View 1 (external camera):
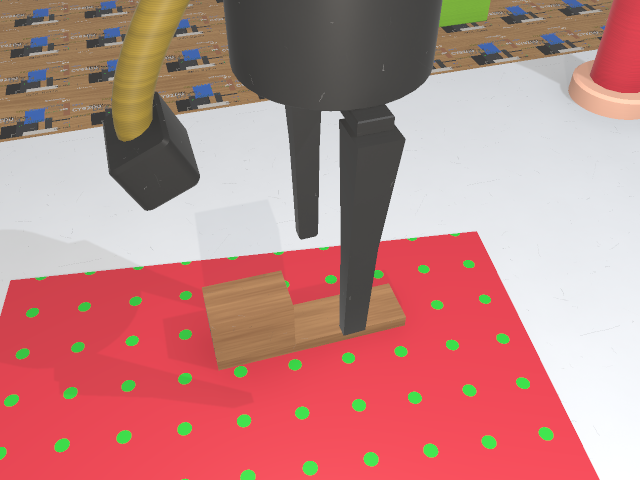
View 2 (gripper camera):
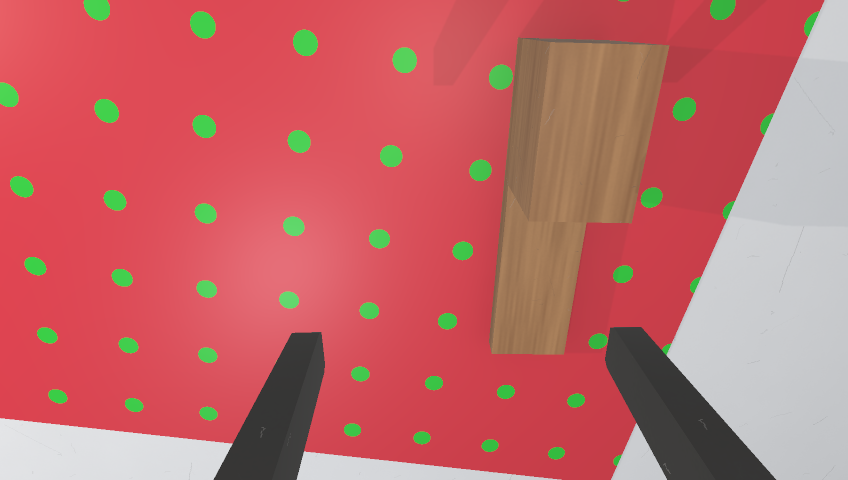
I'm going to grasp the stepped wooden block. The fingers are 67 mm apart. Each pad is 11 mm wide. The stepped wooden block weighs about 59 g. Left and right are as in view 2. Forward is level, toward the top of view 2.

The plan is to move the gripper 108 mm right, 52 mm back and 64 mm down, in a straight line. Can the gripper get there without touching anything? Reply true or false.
true

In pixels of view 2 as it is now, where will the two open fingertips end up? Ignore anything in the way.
[631, 356] and [798, 353]

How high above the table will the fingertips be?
27 mm
